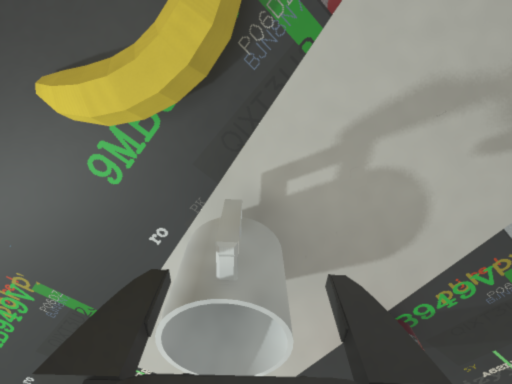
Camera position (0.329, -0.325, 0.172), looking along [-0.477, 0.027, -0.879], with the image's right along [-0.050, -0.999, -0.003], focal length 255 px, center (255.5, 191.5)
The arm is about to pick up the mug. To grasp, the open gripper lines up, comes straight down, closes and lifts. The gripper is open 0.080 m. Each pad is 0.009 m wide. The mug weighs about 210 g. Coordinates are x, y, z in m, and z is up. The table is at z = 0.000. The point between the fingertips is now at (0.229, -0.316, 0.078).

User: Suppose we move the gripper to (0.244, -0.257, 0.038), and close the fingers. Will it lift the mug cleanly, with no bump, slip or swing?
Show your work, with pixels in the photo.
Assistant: Open fingertips: (90, 212) and (218, 216)
Their height above the table: 0.038 m
Way in: a finger hits the mug at (219, 252).
Answer: No

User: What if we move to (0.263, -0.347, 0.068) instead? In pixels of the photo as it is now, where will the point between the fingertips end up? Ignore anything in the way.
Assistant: (309, 207)

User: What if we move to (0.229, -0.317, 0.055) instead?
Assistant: (251, 246)

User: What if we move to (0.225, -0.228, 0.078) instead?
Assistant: (82, 287)

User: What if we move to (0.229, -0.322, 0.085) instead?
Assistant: (261, 288)
